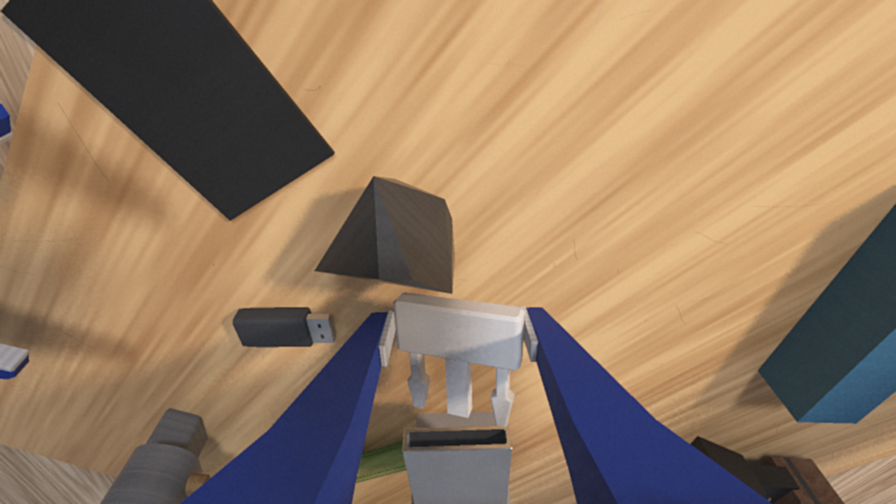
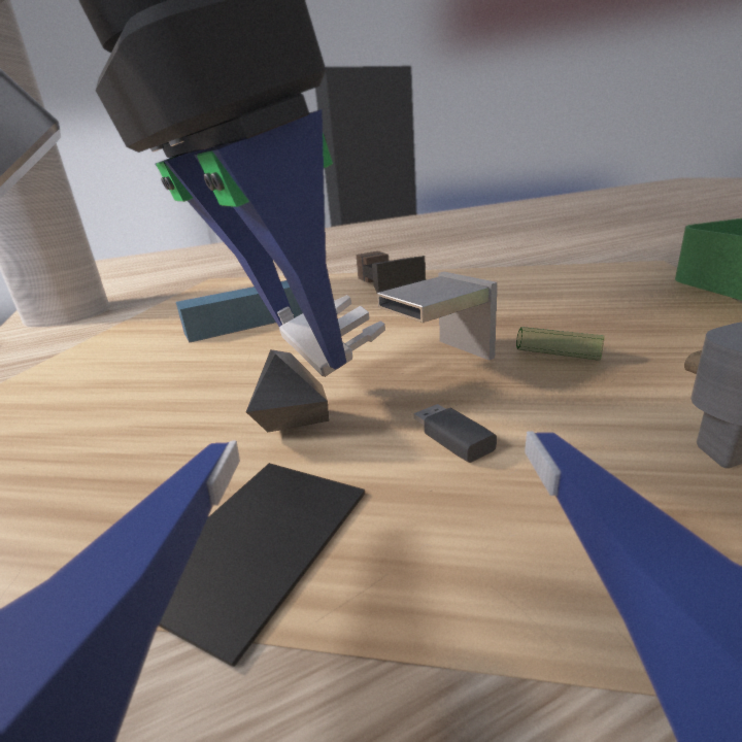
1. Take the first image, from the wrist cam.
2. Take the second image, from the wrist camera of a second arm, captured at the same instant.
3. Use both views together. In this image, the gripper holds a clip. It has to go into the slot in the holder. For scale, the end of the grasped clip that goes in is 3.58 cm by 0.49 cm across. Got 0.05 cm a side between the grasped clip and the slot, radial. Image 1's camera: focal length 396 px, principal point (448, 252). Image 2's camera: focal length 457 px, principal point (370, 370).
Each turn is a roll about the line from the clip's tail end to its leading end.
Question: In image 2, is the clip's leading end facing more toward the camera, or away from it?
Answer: away
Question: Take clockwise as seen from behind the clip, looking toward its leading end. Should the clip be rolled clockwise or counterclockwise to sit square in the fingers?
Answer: counterclockwise
